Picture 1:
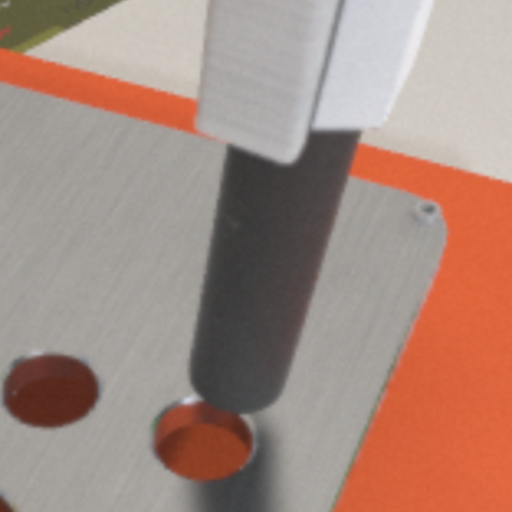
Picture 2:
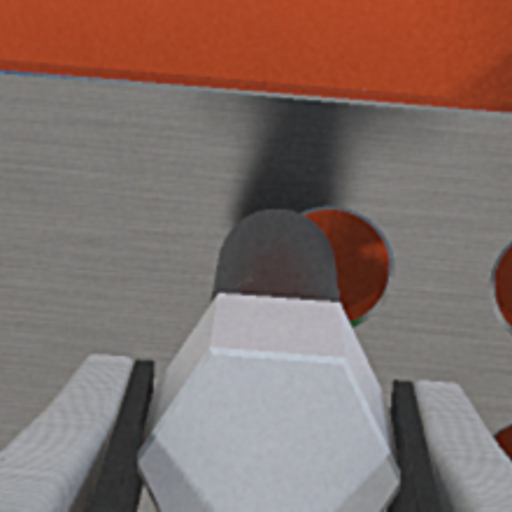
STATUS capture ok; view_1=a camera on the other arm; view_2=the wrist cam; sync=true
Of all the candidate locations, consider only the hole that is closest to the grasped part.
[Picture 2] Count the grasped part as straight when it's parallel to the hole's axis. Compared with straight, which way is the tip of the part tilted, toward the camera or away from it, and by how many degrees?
Away from the camera, 6.3°

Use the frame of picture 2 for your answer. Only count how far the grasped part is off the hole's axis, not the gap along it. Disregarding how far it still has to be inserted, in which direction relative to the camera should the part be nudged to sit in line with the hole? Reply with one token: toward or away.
away

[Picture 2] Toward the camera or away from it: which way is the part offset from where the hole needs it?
Toward

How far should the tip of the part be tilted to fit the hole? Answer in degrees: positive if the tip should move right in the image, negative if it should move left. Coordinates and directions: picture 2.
+2.0°

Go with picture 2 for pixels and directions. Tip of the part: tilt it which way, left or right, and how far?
2.0° to the right

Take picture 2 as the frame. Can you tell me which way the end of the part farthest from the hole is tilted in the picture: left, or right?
Right

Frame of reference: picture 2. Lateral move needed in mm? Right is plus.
7.6 mm

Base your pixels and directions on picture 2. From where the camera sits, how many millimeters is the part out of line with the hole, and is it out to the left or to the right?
7.6 mm, to the left
